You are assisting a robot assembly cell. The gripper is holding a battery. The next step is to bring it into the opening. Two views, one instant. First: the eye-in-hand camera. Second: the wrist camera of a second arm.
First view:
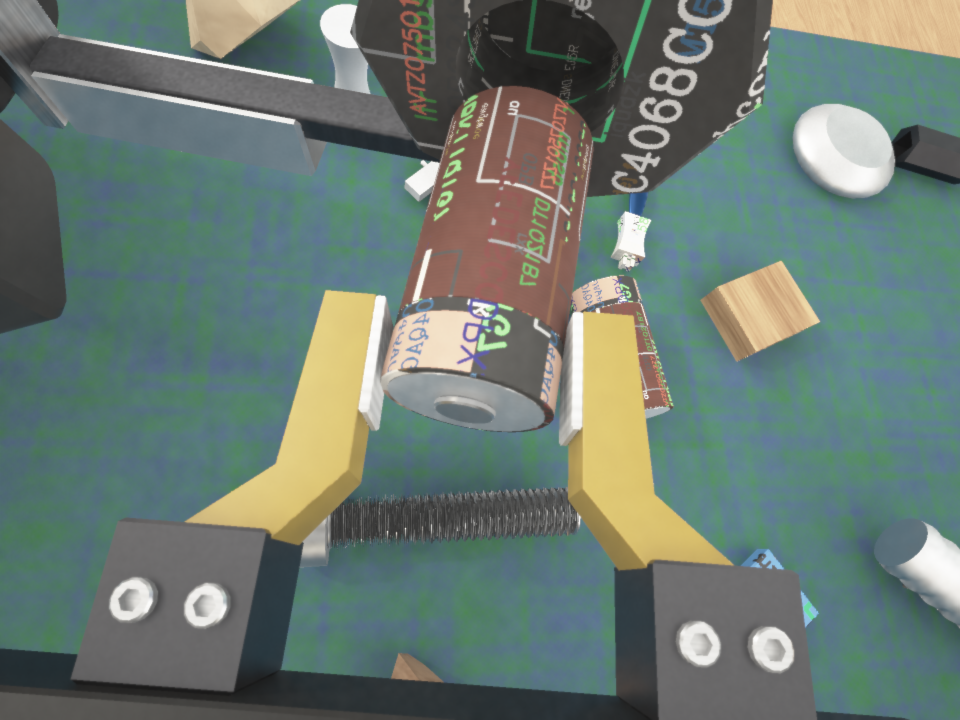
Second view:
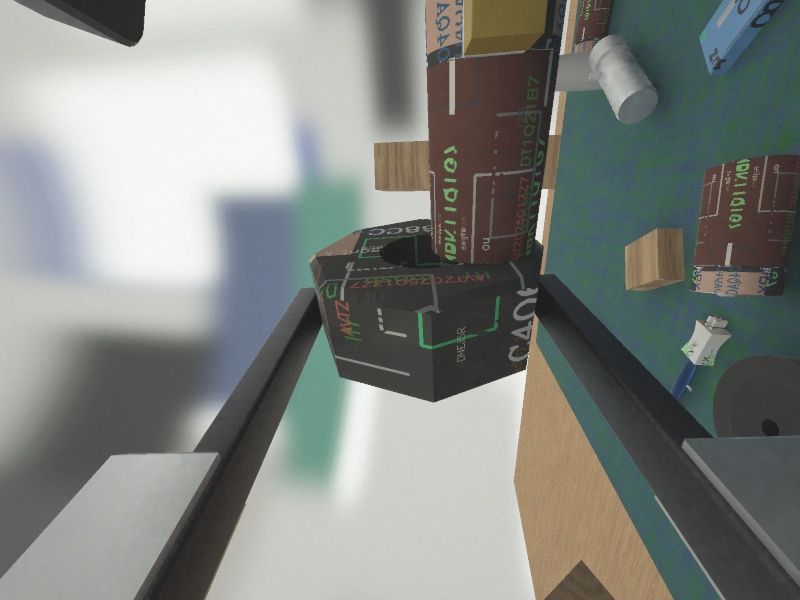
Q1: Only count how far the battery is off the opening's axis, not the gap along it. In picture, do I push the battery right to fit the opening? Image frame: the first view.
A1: Yes
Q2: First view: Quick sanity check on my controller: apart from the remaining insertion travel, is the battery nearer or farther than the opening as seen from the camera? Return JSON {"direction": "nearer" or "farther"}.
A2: {"direction": "farther"}
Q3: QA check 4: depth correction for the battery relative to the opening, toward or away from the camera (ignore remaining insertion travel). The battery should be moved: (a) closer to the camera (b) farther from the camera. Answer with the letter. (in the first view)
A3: a
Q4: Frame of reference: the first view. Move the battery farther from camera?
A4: No
